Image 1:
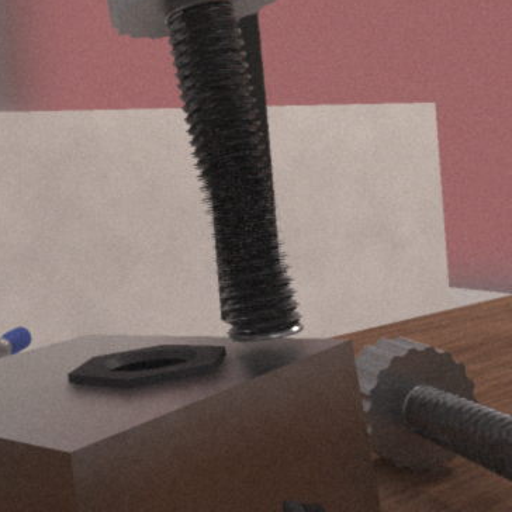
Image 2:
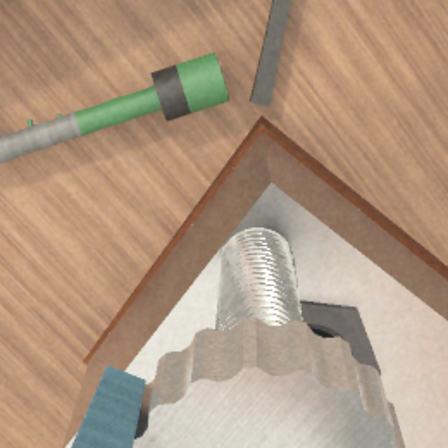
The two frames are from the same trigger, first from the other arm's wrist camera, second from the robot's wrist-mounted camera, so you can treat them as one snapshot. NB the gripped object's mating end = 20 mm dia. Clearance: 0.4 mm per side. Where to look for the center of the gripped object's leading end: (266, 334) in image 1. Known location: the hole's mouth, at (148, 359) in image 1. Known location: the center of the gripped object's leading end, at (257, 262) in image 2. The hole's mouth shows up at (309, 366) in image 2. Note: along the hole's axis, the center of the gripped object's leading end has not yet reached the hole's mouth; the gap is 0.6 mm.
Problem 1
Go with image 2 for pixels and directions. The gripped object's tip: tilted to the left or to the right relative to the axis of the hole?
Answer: Right
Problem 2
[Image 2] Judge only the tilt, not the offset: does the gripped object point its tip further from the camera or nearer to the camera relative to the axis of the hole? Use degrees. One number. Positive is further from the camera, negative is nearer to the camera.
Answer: -2
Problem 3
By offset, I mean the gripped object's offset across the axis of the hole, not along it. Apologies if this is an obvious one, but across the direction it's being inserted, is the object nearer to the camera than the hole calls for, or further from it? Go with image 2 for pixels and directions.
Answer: nearer
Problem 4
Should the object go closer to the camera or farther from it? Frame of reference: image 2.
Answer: Farther
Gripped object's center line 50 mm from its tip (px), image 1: (227, 147)
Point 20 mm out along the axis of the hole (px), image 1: (135, 279)
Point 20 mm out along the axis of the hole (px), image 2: (315, 398)
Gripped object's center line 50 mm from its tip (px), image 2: (259, 345)
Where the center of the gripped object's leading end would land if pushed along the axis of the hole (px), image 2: (257, 261)
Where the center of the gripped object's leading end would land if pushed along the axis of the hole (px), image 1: (266, 336)
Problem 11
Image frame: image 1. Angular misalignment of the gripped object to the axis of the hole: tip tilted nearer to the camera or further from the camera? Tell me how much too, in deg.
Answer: Nearer, 1°
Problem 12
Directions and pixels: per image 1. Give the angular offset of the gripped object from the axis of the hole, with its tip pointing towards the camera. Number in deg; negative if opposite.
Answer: 1
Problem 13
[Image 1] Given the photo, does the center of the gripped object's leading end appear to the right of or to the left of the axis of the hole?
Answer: Right
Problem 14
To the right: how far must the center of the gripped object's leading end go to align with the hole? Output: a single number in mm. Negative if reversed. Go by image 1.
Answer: -30
